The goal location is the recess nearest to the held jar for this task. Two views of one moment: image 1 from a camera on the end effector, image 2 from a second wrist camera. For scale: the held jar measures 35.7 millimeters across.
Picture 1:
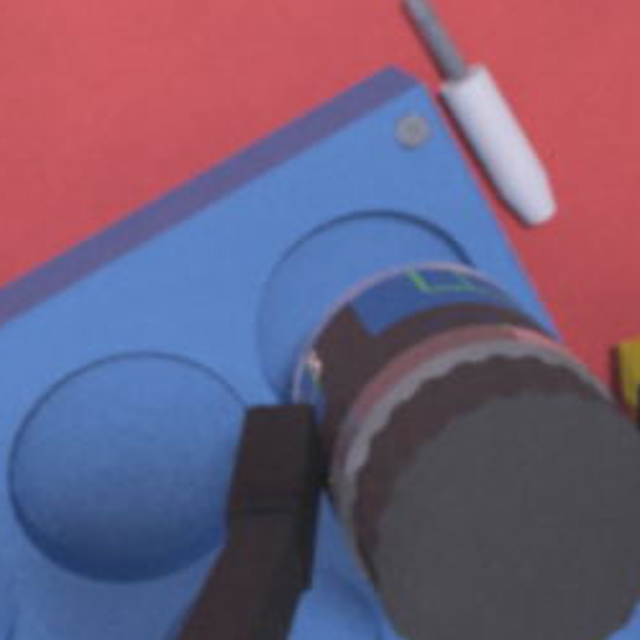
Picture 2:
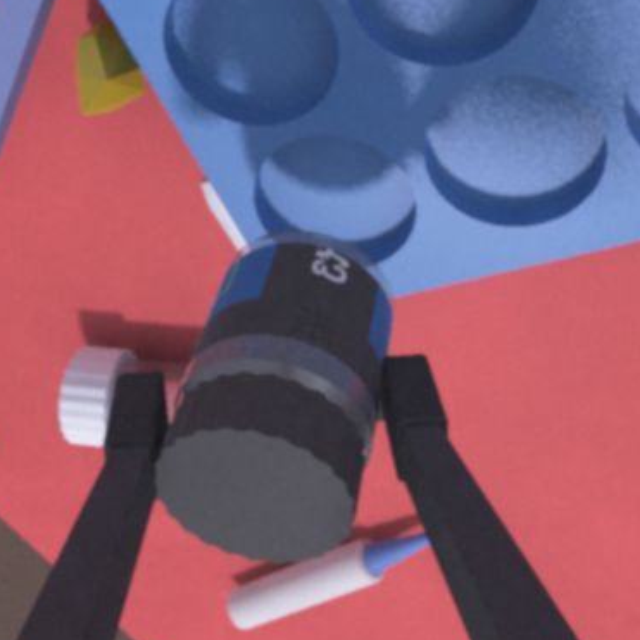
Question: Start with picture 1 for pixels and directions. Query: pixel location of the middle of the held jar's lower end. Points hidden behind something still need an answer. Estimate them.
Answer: x=416, y=379
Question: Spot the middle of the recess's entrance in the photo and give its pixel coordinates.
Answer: x=373, y=324
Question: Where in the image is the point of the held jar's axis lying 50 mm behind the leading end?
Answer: x=524, y=535
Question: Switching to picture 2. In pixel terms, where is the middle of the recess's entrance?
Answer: x=333, y=205
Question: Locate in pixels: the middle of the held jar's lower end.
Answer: x=309, y=293
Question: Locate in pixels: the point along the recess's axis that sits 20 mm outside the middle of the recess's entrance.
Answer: x=318, y=259
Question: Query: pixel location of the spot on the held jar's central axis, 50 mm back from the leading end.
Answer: x=254, y=494
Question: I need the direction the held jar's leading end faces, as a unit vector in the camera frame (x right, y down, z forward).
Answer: [0.19, -0.56, 0.81]
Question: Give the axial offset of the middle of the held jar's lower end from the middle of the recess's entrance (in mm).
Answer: 29.5 mm
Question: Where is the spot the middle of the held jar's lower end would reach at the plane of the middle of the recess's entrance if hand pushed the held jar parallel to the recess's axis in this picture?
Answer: x=333, y=210
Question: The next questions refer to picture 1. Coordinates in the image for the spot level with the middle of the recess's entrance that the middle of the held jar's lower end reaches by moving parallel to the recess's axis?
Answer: x=373, y=316
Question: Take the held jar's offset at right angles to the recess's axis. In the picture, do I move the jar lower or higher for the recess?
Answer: Move it lower in the picture.
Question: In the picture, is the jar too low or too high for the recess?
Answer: It's too high in the picture.
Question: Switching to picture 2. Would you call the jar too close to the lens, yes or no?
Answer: No
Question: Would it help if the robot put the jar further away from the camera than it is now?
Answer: No
